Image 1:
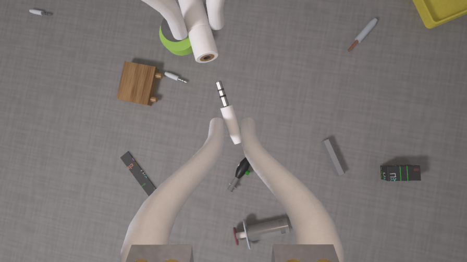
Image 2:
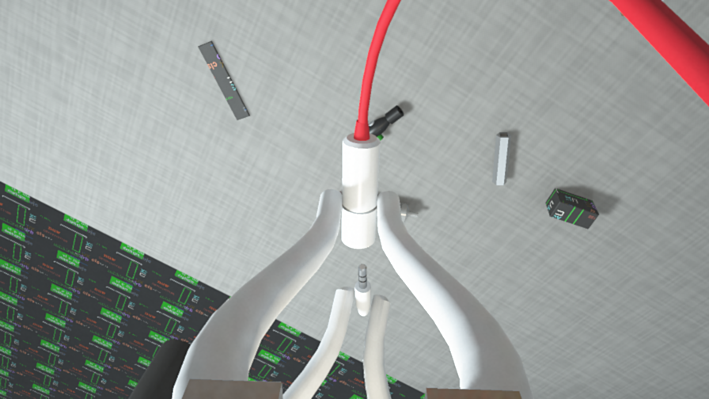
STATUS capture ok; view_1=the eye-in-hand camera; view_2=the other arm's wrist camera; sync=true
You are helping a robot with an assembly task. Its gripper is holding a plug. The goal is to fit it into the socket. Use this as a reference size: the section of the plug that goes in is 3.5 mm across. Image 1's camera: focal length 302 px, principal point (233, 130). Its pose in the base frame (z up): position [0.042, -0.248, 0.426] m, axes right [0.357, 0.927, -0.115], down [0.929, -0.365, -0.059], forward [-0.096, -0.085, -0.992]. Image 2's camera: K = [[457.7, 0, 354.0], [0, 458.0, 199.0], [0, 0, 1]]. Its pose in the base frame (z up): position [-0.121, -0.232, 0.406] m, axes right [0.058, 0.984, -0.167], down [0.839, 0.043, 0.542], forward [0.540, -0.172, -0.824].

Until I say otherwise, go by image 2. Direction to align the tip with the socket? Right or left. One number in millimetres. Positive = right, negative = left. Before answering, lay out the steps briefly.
Tip at (362, 266), socket at (358, 239)
Gap along the axis ≈ 13.8 mm
Pushed straight in, it lands at (363, 238)
Its miss has a component of 4.9 px right
Scale that way ≈ 2.63 px/mm
Offset = 4.9 / 2.63 = 1.9 mm
Answer: -1.9
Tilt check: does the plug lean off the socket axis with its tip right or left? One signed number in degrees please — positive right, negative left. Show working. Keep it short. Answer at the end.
Tip at (362, 266)
30 mm back along its center line: (363, 305)
If it were straight, that would be at (360, 322)
The difference has a component of 2.9 px right
At about 2.29 px/mm, that's 2.9 / 2.29 = 1.3 mm
Its back end leans asin(1.3 / 30) = 2° that way, so its tip points left
Answer: -2
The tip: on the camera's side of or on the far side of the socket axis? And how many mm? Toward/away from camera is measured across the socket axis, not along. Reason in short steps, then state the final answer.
Image 2: tip at (362, 266), socket at (358, 239)
Image 1: tip at (217, 81), socket at (207, 57)
Let g be the gap along the axis, d the offset away from image 2's camera, and s the offset to the right in image 2
s ≈ 1.9 mm
In image 2 it looks 10.8 mm out along the axis: 0.82 g - 0.57 d = 10.8
In image 1 it looks 13.1 mm out along the axis: 0.92 g + 0.39 d + 0.01 s = 13.1
Solving: g = 13.8 mm, d = 0.9 mm
Answer: far side, 0.9 mm
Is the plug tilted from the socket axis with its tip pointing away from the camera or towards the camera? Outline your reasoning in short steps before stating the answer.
Tip at (362, 266)
30 mm back along its center line: (363, 305)
If it were straight, that would be at (360, 322)
The difference has a component of 14.2 px away from the camera
At about 1.64 px/mm, that's 14.2 / 1.64 = 8.7 mm
Its back end leans asin(8.7 / 30) = 17° that way, so its tip points towards the camera
Answer: towards
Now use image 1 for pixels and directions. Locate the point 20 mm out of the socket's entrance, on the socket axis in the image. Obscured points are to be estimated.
(217, 92)
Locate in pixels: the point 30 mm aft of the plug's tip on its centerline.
(235, 134)
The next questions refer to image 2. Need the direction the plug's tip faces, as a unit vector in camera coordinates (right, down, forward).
[-0.03, -0.69, -0.73]
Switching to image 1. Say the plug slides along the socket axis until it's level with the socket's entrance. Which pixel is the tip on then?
(210, 57)
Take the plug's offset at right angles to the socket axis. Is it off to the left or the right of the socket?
right
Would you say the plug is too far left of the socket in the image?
No
